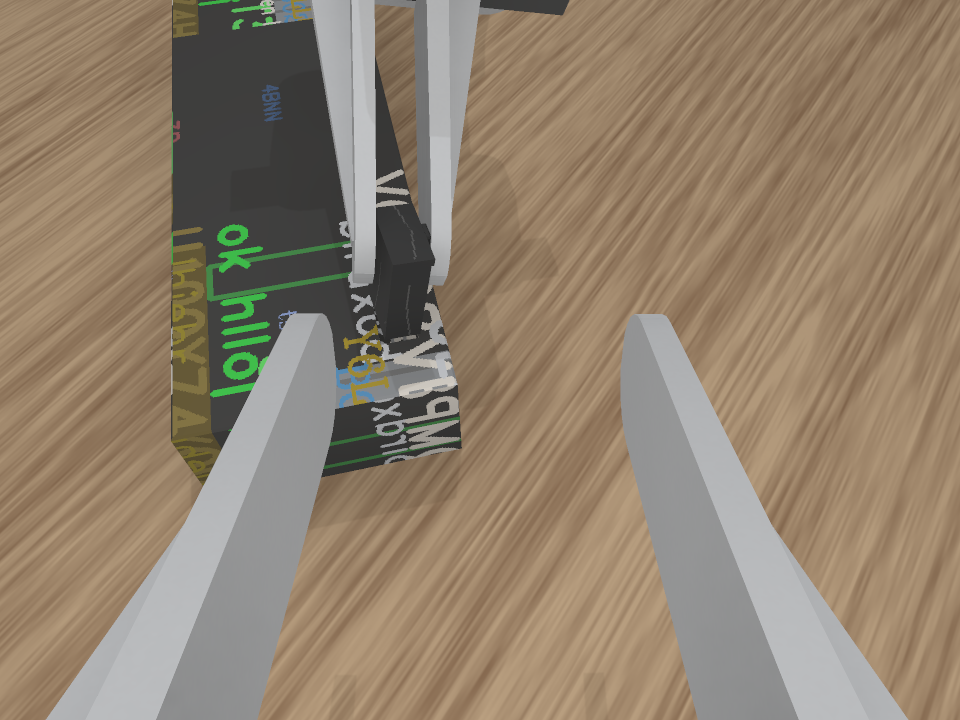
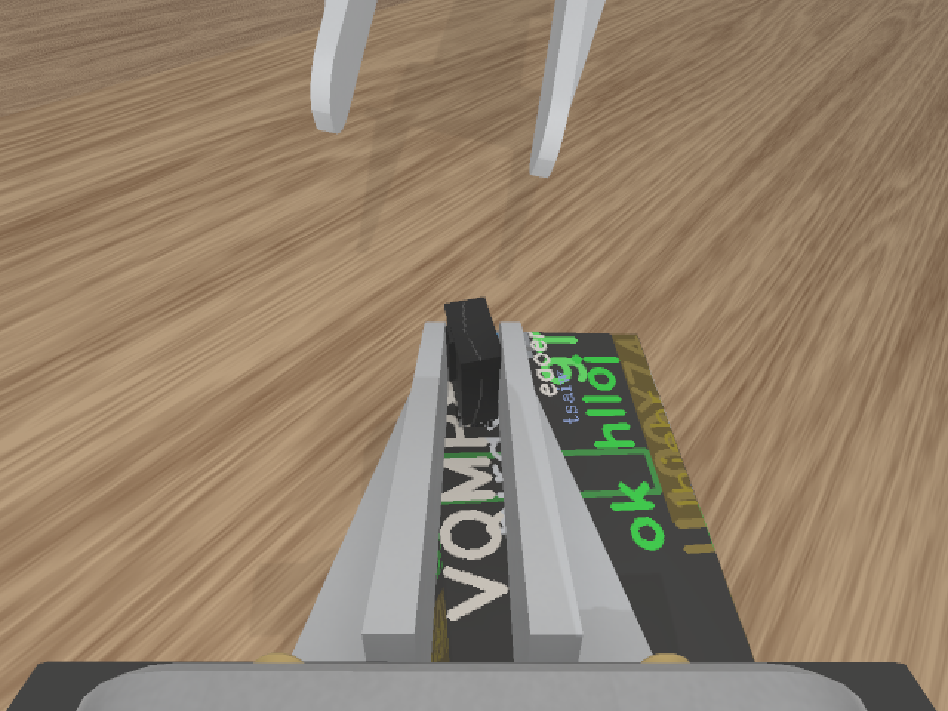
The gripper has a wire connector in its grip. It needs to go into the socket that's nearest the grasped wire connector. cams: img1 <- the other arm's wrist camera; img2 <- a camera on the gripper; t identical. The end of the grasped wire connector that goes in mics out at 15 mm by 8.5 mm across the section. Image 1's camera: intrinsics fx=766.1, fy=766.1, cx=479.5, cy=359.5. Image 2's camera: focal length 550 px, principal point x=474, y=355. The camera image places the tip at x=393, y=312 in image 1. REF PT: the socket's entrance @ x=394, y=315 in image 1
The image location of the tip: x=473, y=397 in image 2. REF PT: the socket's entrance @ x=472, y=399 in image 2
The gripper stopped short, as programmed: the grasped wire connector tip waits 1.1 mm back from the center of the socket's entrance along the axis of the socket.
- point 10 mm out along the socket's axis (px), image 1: x=389, y=288
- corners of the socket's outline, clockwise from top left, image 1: x=370, y=294, x=407, y=287, x=418, y=337, x=380, y=344
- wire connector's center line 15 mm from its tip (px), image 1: x=398, y=270
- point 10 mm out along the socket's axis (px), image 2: x=479, y=376
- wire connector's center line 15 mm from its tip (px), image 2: x=473, y=361
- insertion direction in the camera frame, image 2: [-0.18, 0.58, 0.79]
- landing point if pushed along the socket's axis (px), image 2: x=472, y=399
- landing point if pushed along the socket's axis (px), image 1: x=394, y=315
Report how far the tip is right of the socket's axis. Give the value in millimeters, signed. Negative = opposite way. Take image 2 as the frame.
0
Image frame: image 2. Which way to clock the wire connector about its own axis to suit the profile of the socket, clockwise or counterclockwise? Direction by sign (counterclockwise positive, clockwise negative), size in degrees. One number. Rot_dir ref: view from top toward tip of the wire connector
-7
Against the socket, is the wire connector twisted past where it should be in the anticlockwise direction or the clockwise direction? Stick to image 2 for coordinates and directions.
anticlockwise
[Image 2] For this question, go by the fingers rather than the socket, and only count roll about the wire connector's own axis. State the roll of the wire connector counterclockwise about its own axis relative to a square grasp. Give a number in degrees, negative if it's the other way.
13
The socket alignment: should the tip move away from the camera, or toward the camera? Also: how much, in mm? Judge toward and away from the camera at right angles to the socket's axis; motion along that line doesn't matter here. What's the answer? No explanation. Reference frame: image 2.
0 mm
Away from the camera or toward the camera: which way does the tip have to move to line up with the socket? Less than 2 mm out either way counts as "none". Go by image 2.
none
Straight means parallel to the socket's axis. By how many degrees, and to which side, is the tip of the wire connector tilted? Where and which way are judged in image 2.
10° to the right
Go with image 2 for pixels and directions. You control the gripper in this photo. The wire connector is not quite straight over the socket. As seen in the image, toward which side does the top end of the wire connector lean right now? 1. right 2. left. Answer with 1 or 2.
2
